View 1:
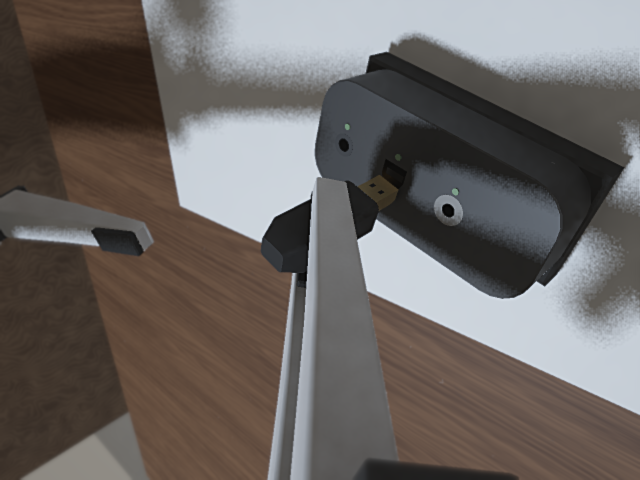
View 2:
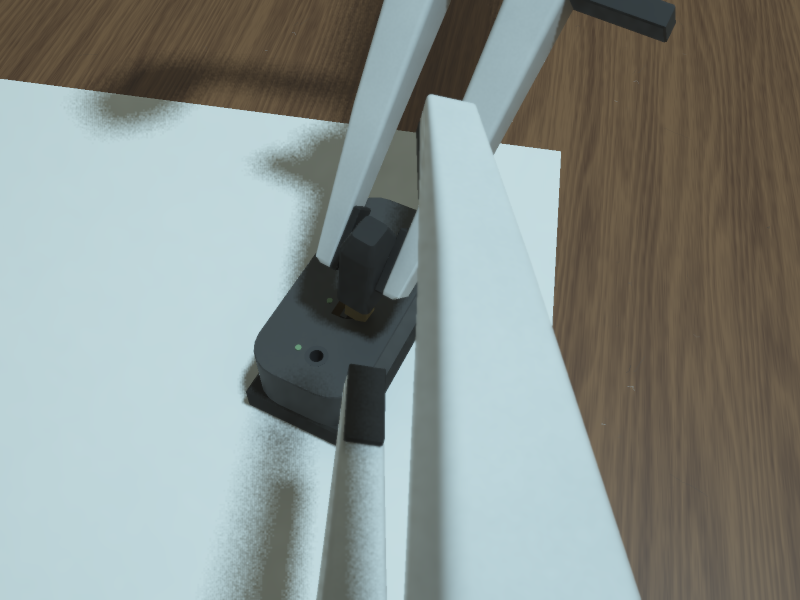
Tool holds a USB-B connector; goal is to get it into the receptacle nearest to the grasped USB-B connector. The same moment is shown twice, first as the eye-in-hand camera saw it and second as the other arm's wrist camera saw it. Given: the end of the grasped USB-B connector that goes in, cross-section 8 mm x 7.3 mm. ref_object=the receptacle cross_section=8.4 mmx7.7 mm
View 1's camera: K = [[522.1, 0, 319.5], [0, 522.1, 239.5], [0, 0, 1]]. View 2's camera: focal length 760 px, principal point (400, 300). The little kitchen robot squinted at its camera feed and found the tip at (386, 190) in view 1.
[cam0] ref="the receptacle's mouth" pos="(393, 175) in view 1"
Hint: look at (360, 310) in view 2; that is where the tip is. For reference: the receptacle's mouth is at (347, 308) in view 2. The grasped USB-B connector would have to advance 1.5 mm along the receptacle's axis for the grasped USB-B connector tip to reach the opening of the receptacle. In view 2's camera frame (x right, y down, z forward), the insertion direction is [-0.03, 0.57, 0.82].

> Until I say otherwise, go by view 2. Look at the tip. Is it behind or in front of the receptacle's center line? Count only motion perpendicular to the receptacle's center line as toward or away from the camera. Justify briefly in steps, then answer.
View 2: tip at (360, 310), receptacle at (347, 308)
View 1: tip at (386, 190), receptacle at (393, 175)
Let g be the gap along the axis, d the offset away from view 2's camera, and s the offset to the right in view 2
s ≈ 4.3 mm
In view 2 it looks -1.0 mm out along the axis: 0.57 g + 0.82 d - 0.01 s = -1.0
In view 1 it looks 3.7 mm out along the axis: 0.66 g - 0.71 d + 0.26 s = 3.7
Solving: g = 1.5 mm, d = -2.2 mm
Answer: In front
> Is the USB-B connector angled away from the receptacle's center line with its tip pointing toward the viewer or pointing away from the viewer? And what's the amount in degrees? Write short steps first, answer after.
If it were straight, the USB-B connector would be seen about 34° from end-on
It's seen about 30° from end-on
Its tail end leans 34 - 30 = 4° toward the viewer, so its tip points away from the viewer
Answer: Away, 4°
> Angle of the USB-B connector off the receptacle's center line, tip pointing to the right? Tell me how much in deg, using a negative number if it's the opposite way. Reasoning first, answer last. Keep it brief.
Tip at (360, 310)
30 mm back along its center line: (366, 261)
If it were straight, that would be at (358, 253)
The difference has a component of 7.2 px to the right
At about 3.38 px/mm, that's 7.2 / 3.38 = 2.1 mm
Its tail end leans asin(2.1 / 30) = 4° that way, so its tip points to the left
Answer: -4
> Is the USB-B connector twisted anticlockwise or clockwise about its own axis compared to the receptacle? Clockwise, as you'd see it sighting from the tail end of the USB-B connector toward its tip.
Clockwise
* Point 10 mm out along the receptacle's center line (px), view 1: (372, 185)
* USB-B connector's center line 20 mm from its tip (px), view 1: (340, 216)
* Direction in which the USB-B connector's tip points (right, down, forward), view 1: [0.73, -0.42, 0.54]
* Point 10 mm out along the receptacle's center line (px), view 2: (346, 290)
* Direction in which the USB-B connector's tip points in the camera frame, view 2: [-0.10, 0.50, 0.86]
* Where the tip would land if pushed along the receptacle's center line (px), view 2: (360, 313)
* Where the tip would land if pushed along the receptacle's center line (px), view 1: (389, 189)
